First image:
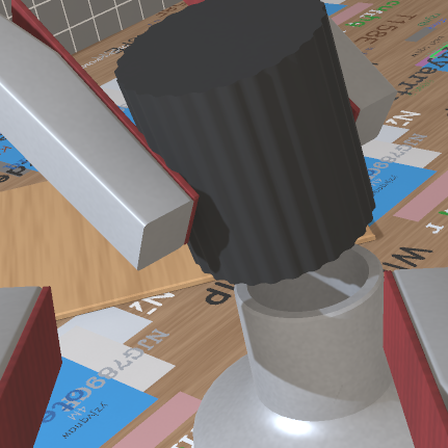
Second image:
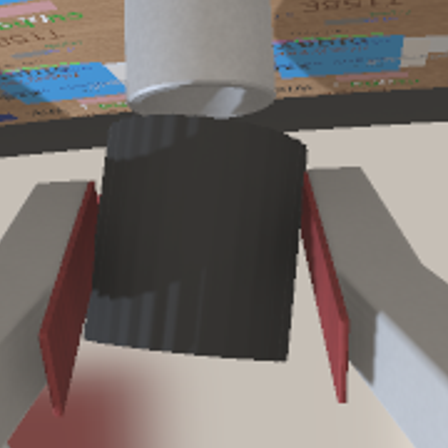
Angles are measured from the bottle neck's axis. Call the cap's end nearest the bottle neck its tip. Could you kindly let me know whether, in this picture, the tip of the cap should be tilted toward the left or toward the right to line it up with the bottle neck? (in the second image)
The tip should be tilted toward the left.
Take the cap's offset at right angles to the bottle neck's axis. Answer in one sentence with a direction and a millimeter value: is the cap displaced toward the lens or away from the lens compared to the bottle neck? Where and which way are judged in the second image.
It is displaced 4.9 mm toward the lens.
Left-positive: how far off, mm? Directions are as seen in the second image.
-0.8 mm
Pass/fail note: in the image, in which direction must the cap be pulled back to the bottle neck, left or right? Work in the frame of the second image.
Left
